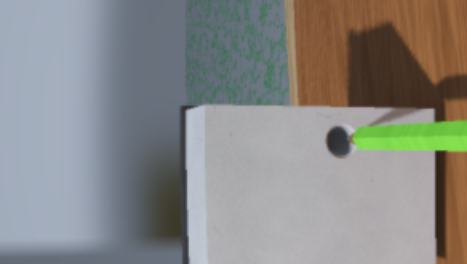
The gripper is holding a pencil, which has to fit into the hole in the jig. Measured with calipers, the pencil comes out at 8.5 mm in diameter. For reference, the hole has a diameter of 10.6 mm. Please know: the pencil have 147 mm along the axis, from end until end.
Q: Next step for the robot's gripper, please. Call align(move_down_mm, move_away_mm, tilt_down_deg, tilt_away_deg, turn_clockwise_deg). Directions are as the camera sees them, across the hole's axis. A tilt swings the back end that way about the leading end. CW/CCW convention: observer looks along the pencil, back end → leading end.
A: align(0.8, -0.2, 0, 0, 0)
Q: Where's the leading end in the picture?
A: x=348, y=138
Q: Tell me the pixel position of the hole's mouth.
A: x=341, y=140
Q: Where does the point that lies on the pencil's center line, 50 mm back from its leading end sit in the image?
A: x=416, y=137
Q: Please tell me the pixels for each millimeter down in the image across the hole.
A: 2.9
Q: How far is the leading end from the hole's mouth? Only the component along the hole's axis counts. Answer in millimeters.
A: 5.3 mm
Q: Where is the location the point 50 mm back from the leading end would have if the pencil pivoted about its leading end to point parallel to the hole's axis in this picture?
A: x=416, y=136
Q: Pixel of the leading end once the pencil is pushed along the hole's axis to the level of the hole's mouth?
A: x=342, y=138
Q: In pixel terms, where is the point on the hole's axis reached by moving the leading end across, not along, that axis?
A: x=347, y=140
